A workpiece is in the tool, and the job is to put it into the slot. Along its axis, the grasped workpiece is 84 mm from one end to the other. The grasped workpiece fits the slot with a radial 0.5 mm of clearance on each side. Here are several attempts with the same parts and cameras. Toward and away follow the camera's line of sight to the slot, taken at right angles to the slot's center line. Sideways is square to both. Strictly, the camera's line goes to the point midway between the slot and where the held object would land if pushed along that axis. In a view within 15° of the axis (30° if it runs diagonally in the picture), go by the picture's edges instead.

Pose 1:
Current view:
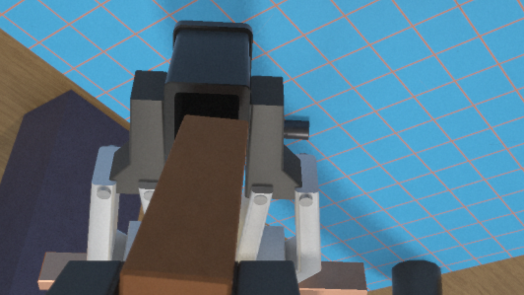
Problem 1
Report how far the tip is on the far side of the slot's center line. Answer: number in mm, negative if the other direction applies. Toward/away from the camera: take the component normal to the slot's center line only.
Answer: 1

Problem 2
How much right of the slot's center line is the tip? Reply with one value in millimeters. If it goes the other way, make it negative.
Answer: 3

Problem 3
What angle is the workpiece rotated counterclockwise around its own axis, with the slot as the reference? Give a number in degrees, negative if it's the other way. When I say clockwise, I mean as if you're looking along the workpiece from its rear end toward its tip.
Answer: -2

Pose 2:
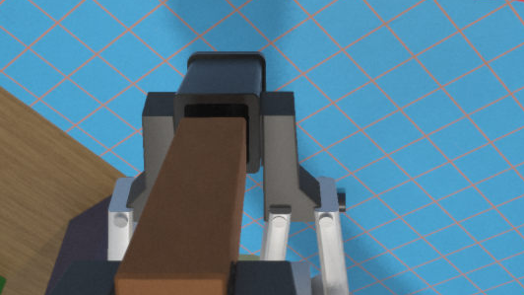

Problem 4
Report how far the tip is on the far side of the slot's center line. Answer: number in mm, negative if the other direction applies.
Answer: 0

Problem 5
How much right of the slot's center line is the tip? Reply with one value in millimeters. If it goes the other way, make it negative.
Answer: 0

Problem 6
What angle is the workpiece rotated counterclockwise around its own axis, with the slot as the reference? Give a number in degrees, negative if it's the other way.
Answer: 0

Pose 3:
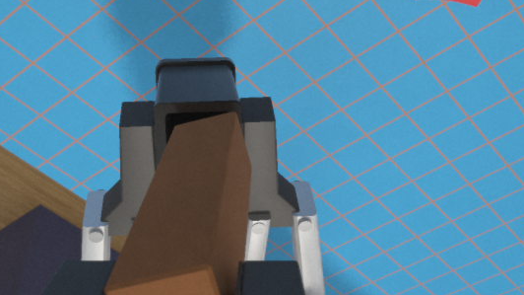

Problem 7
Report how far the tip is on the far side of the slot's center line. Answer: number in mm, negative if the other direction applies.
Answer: -1

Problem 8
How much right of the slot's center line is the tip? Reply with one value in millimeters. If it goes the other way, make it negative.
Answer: 4

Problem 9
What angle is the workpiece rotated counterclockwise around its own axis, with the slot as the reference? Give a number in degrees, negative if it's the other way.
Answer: 14

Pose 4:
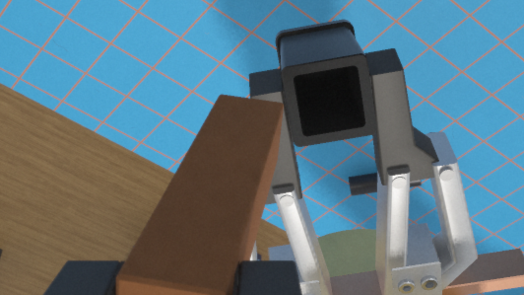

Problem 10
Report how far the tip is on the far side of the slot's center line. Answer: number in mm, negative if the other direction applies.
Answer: 1

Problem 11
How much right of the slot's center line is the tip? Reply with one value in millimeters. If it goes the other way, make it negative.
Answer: -23

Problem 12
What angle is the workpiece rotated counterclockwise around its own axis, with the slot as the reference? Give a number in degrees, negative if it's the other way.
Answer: -16

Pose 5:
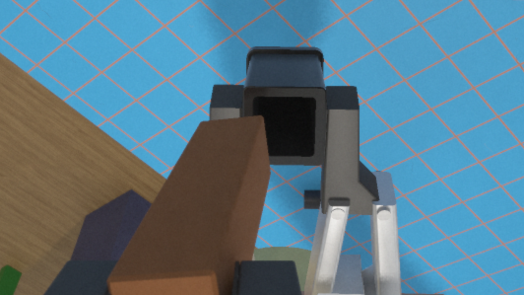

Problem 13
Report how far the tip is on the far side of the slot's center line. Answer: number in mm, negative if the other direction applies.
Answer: 2

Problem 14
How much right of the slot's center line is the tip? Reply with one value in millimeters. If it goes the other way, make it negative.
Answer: -13

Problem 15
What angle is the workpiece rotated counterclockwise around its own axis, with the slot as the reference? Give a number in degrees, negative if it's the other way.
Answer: 8

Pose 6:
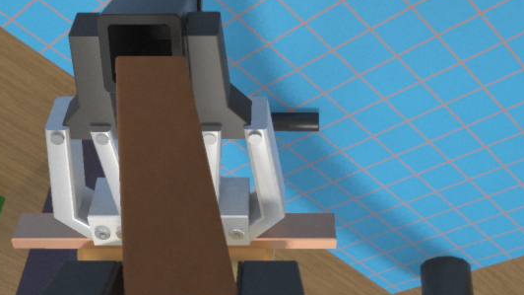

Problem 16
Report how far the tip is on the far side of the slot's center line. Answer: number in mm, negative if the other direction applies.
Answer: -4

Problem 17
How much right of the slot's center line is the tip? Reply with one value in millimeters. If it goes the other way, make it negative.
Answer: 6

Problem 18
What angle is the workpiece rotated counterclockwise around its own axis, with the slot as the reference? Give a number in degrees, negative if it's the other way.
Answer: -5

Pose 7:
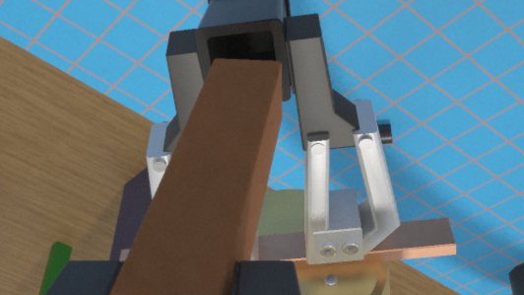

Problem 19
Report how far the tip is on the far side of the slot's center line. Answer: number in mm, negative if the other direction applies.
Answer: 1

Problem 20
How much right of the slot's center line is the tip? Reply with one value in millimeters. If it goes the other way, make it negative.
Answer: 2

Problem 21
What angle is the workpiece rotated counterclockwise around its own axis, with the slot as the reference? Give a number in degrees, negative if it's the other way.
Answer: -7

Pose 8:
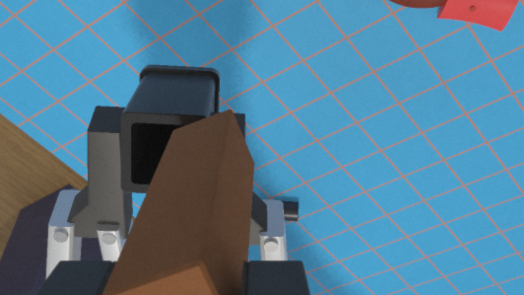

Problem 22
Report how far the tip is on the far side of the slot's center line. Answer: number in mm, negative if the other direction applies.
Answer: -7

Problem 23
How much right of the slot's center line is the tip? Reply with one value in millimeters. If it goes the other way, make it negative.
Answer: 13

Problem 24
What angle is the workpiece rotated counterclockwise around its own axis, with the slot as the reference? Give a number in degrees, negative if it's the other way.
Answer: 25
